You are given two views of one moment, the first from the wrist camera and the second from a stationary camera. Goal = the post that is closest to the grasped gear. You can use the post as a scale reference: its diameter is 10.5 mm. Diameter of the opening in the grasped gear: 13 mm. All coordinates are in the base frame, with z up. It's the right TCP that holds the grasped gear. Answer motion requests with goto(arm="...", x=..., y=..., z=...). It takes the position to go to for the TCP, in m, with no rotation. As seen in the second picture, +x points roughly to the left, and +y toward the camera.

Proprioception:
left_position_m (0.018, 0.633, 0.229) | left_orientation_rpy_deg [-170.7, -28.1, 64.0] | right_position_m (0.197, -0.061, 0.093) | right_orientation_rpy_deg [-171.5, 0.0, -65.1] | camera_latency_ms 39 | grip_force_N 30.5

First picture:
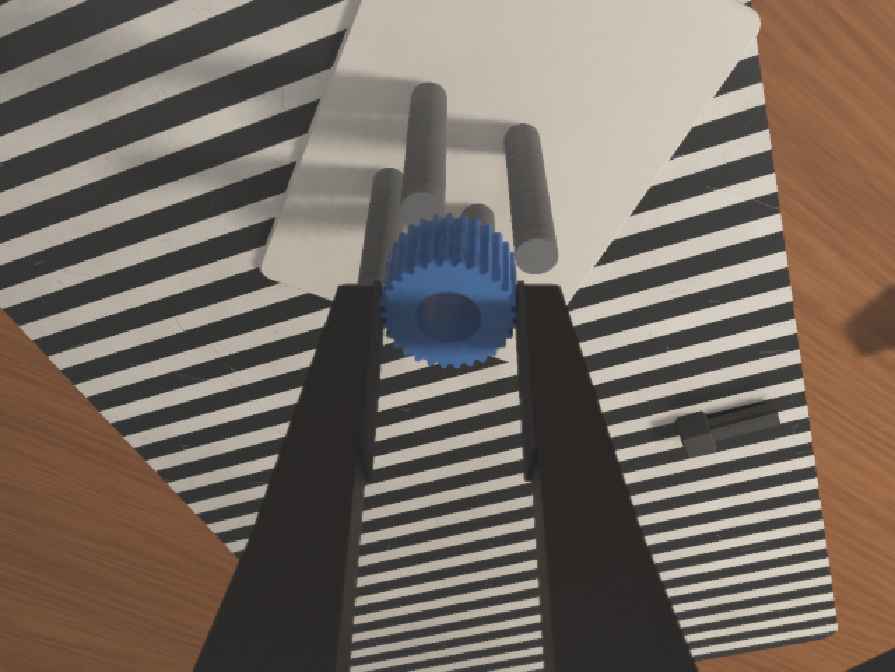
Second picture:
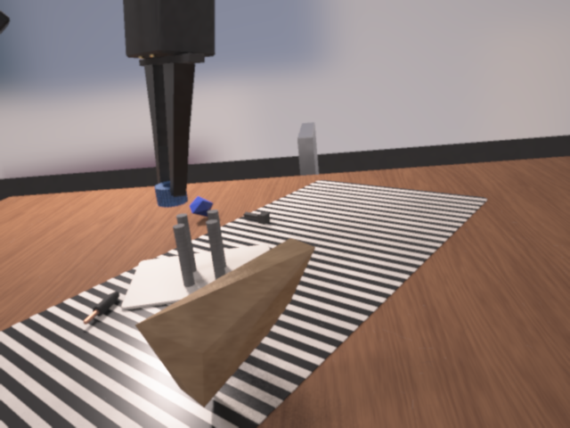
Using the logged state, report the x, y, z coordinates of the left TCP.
(0.018, 0.633, 0.229)

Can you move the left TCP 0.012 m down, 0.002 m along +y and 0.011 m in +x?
goto(arm="left", x=0.029, y=0.635, z=0.217)
